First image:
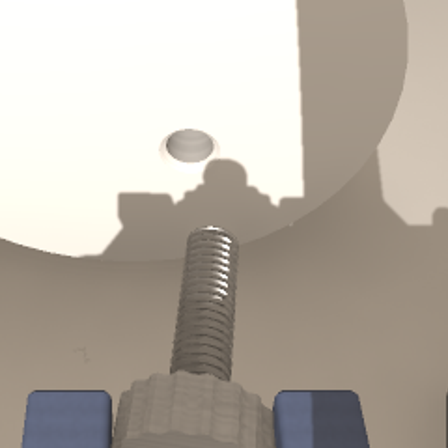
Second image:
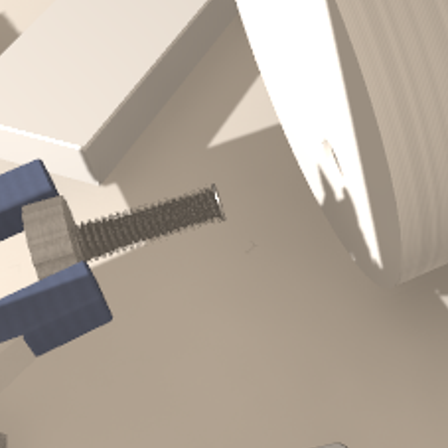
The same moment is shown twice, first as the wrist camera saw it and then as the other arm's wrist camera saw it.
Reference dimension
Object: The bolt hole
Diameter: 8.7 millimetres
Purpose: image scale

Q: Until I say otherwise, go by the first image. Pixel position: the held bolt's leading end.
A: (212, 242)
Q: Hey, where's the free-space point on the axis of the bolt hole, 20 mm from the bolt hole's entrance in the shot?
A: (186, 242)
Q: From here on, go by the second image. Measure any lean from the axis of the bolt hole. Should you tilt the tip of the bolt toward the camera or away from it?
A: away
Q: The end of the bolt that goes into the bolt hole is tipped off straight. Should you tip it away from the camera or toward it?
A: away
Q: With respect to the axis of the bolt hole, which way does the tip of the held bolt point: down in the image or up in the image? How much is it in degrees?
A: Down, 5 degrees
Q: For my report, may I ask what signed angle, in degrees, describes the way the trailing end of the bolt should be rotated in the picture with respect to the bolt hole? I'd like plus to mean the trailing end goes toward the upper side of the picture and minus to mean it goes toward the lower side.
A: -5°
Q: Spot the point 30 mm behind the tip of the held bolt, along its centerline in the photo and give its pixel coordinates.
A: (58, 250)
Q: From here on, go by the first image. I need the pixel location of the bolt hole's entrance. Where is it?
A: (189, 151)
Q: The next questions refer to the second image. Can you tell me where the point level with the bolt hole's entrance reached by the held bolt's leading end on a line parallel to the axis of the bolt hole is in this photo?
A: (337, 156)
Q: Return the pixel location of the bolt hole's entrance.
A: (333, 164)
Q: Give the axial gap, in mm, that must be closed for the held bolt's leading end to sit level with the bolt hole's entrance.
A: 24.4 mm
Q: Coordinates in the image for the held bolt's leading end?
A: (220, 201)
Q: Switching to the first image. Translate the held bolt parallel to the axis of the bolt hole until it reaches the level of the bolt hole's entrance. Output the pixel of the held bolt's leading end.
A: (212, 128)
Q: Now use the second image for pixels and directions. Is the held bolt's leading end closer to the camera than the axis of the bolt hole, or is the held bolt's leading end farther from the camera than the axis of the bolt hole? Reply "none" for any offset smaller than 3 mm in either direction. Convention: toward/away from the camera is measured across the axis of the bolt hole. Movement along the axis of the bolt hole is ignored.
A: Closer
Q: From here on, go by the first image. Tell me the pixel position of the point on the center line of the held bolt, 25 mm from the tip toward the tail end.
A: (197, 403)
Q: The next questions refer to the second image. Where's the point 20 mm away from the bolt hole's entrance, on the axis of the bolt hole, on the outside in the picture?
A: (241, 200)
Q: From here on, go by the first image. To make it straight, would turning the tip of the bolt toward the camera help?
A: Yes
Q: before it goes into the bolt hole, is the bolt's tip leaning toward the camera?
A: no
